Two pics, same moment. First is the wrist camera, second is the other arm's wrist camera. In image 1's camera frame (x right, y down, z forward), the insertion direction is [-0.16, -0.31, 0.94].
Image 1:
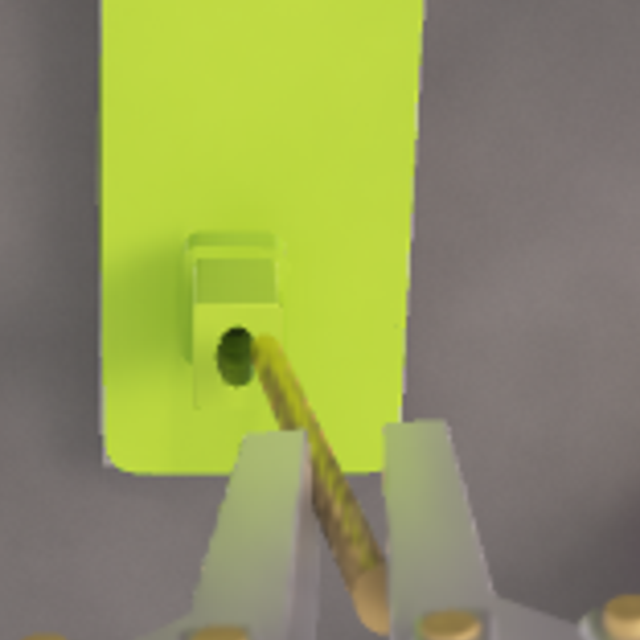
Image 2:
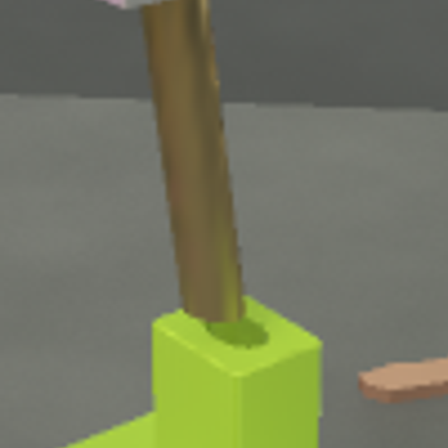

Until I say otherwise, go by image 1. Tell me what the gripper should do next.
Swing the gripped workpiece's back end 7° left and 2° towards the camera, pivoting on its tip. Roll it 20° clockwise, as seen from its back end. Move the gripped workpiece 4.7 mm left and 1.1 mm away from the camera. Then slide it straight in.

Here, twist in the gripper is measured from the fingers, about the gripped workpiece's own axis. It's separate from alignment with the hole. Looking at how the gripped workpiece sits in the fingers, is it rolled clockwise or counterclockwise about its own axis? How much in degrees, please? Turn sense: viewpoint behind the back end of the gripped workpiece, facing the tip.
counterclockwise, 13°

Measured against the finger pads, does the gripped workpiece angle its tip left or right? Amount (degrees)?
left, 13°
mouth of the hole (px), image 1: (237, 357)
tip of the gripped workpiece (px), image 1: (269, 359)
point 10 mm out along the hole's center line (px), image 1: (238, 381)
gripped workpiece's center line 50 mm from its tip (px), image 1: (341, 520)
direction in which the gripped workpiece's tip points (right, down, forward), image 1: [-0.28, -0.34, 0.90]
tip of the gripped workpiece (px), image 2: (214, 310)
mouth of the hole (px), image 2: (236, 329)
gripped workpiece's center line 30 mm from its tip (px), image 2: (183, 79)
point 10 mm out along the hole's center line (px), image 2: (237, 255)
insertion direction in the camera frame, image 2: [0.01, 0.84, 0.53]
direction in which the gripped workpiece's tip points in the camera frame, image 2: [0.13, 0.81, 0.58]
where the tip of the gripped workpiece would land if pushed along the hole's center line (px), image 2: (214, 346)
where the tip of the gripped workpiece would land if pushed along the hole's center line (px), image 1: (268, 348)

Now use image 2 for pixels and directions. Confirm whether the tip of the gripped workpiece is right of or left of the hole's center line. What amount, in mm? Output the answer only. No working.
left, 2.6 mm

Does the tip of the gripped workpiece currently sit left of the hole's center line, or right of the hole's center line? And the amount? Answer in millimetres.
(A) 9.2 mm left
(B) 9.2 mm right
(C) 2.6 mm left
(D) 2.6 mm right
C
